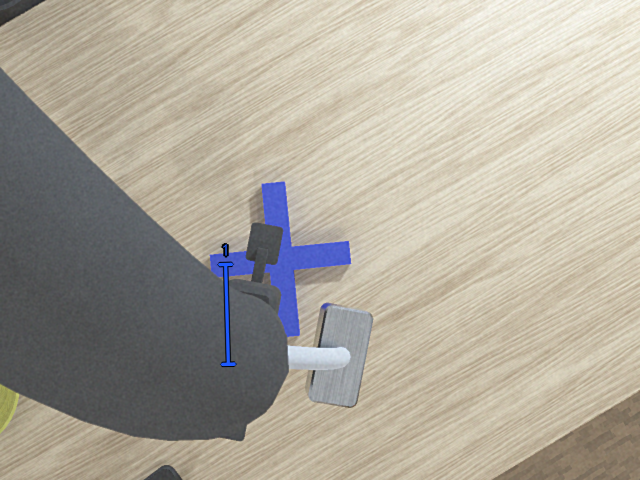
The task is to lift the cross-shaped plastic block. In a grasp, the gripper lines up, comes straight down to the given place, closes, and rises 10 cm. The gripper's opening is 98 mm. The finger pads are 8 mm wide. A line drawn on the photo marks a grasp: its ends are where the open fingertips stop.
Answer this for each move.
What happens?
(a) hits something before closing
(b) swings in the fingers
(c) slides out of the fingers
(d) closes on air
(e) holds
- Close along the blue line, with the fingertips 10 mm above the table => a
